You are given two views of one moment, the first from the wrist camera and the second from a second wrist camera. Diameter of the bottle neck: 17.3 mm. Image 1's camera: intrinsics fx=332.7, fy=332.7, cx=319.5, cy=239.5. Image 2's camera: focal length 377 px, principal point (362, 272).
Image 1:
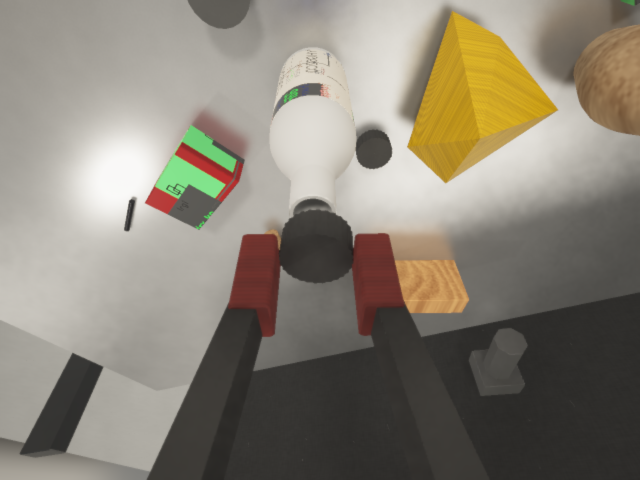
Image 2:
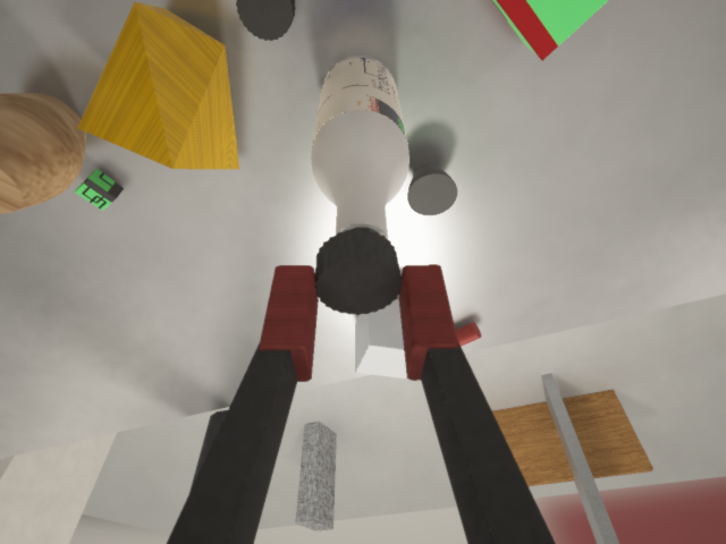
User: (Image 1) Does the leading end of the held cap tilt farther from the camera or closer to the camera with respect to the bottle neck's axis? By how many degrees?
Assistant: 0°
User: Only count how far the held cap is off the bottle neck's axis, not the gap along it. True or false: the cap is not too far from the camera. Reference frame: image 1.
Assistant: False
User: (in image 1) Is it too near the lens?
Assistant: No
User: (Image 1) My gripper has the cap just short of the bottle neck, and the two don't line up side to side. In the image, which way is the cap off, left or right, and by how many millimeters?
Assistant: Right, 2 mm
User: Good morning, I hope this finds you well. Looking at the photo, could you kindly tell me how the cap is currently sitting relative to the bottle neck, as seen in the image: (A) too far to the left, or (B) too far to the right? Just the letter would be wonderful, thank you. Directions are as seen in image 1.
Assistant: B
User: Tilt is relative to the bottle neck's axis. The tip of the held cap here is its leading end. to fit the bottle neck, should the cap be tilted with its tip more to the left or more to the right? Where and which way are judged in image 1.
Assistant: left
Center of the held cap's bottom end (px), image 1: (317, 236)
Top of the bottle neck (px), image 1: (312, 213)
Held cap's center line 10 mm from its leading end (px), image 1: (316, 258)
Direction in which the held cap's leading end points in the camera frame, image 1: [0.04, -0.72, 0.70]
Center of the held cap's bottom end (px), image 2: (356, 260)
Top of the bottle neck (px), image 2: (361, 244)
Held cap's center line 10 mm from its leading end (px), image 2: (358, 285)
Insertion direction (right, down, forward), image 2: [-0.01, -0.72, 0.69]
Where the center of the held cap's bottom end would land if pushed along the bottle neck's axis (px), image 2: (356, 239)
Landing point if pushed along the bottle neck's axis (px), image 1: (317, 217)
